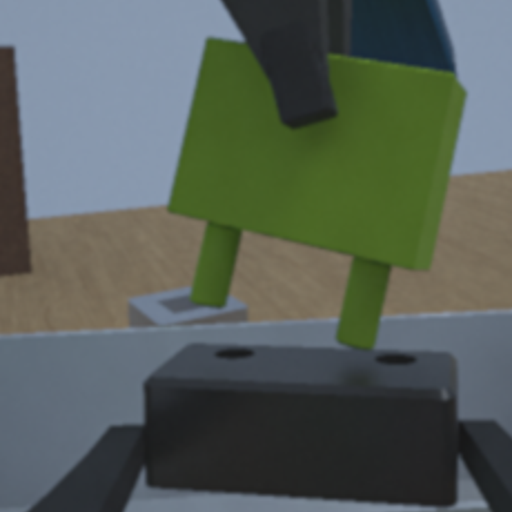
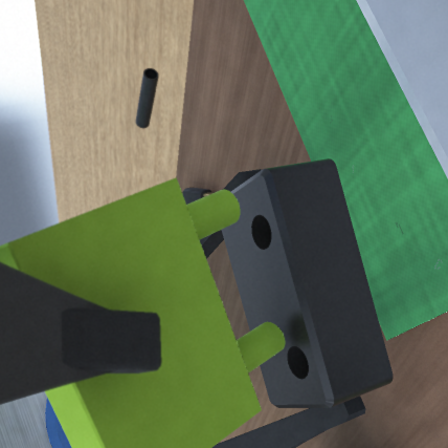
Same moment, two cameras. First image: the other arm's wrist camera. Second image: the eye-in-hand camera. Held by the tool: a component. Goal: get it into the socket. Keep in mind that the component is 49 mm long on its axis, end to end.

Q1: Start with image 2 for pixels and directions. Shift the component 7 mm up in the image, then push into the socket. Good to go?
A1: Not yet. That move goes the wrong way. Swing the component's rear end 12° up in the image and 8° farther from the camera, pivoting on its leading end. Turn it 10° counterclockwise, as seen from its rear end. Move the component 7 mm down in the image. Then guide it straight in.
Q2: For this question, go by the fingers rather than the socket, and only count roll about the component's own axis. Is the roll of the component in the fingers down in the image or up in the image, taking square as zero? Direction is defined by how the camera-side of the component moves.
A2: down
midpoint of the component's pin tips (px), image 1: [278, 324]
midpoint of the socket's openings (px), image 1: [313, 356]
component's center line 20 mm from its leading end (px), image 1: [302, 216]
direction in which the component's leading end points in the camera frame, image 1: [-0.22, 0.97, -0.06]
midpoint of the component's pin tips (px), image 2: [252, 272]
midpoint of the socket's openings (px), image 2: [279, 297]
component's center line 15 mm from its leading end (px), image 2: [201, 301]
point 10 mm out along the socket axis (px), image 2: [241, 308]
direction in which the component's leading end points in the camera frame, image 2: [0.71, -0.45, 0.54]
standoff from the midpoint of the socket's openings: 5 mm
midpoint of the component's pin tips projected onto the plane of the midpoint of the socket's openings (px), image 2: [273, 267]
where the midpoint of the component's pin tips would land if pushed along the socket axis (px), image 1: [278, 354]
